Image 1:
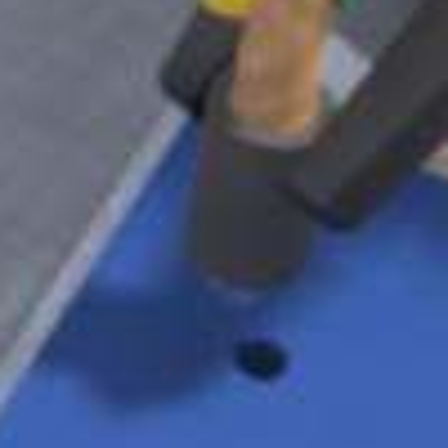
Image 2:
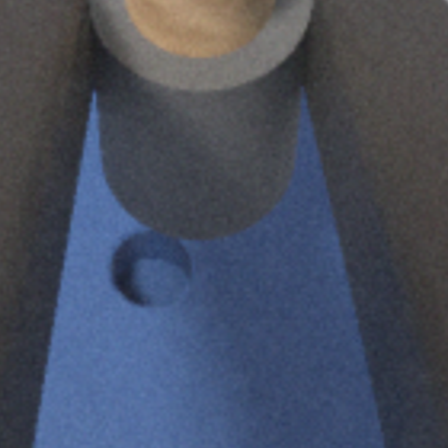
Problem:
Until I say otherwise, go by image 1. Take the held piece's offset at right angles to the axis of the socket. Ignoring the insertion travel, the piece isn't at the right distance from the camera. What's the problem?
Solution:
It's too far from the camera.
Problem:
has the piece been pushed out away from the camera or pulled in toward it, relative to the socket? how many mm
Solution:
pushed out away from the camera, 0.7 mm
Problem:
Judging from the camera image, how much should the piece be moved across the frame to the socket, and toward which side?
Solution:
5.0 mm toward the right
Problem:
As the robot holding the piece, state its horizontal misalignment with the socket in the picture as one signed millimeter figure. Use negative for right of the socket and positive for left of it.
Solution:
+5.0 mm
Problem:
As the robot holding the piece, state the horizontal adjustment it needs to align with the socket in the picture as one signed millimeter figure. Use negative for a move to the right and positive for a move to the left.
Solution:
-5.0 mm
